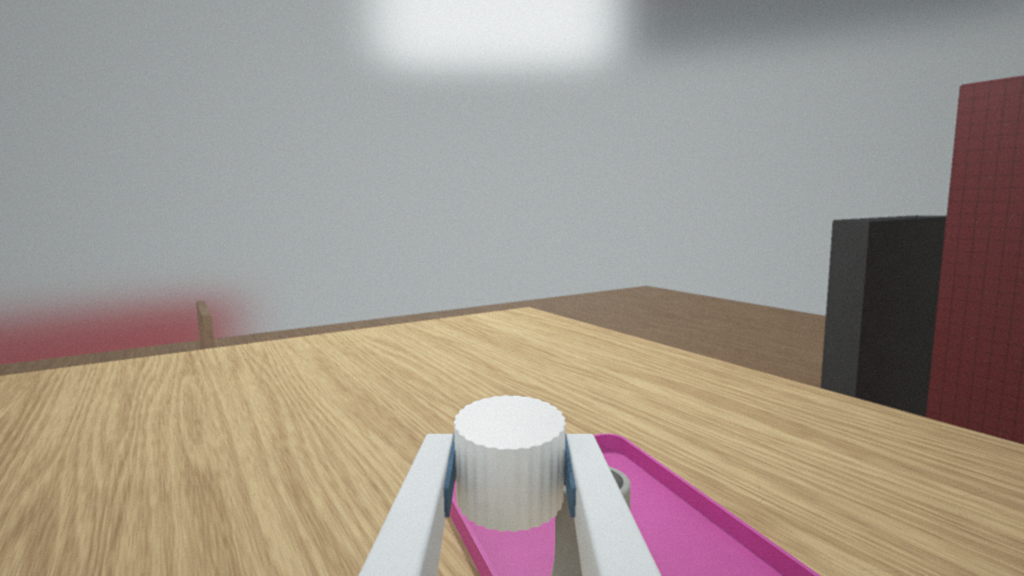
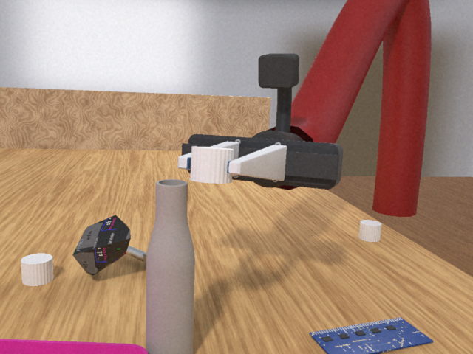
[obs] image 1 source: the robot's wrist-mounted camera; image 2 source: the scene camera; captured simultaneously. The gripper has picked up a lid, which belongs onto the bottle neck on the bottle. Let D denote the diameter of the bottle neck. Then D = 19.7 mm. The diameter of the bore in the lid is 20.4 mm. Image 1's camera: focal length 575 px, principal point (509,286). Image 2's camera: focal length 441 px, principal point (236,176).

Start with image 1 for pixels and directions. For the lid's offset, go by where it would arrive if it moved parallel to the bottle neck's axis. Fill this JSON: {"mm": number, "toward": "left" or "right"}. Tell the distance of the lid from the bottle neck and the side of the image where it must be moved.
{"mm": 20.9, "toward": "right"}
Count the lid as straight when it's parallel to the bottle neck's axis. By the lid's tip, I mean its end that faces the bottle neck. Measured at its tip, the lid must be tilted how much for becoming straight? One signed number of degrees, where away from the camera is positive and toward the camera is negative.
-6°
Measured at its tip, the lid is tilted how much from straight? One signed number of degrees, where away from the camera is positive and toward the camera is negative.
+6°
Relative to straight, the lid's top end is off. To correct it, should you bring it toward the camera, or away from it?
away
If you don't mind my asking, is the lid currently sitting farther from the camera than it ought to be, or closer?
closer
